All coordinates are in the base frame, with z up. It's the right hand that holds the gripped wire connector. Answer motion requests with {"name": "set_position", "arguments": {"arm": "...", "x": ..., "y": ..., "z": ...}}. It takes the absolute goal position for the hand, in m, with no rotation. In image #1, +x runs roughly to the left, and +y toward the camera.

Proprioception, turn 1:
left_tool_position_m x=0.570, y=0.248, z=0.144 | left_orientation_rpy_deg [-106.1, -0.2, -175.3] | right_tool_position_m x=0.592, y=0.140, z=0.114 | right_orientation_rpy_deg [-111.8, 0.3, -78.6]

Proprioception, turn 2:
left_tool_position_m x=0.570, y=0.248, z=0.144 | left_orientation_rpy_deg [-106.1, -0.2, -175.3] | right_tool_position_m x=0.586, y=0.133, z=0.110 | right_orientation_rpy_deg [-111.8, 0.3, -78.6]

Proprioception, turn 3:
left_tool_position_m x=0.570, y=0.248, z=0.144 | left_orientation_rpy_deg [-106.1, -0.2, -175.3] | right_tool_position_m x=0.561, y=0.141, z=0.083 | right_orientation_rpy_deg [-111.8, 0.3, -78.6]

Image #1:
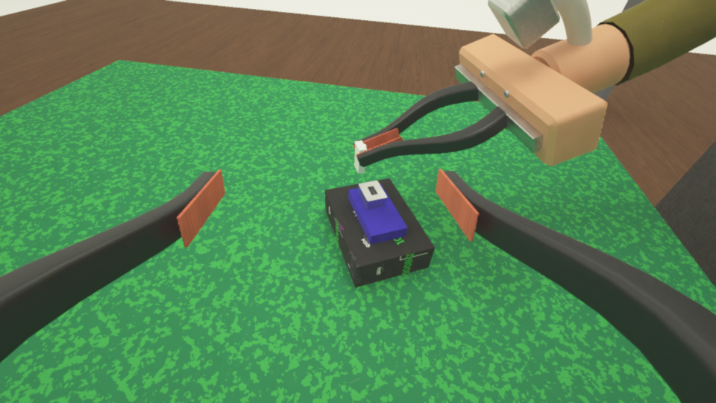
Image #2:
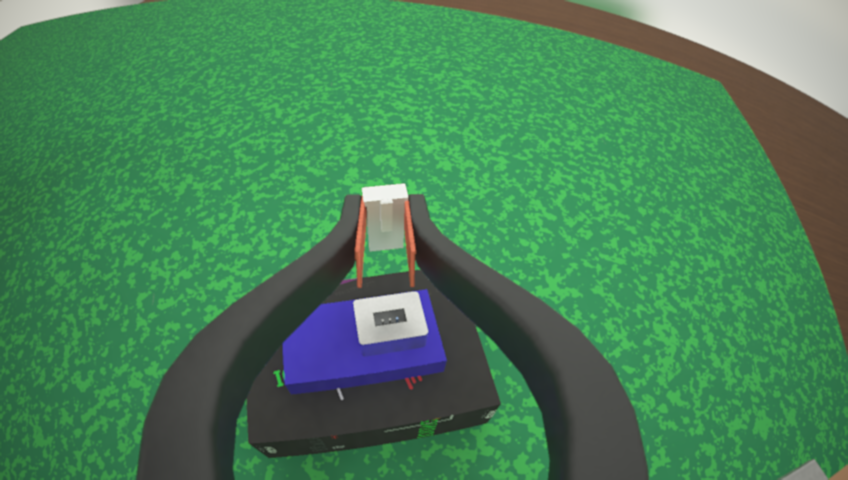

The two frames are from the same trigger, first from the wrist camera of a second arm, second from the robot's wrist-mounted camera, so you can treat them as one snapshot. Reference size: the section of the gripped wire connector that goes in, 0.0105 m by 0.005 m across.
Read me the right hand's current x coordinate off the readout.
0.561 m
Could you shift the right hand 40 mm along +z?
{"name": "set_position", "arguments": {"arm": "right", "x": 0.561, "y": 0.141, "z": 0.123}}
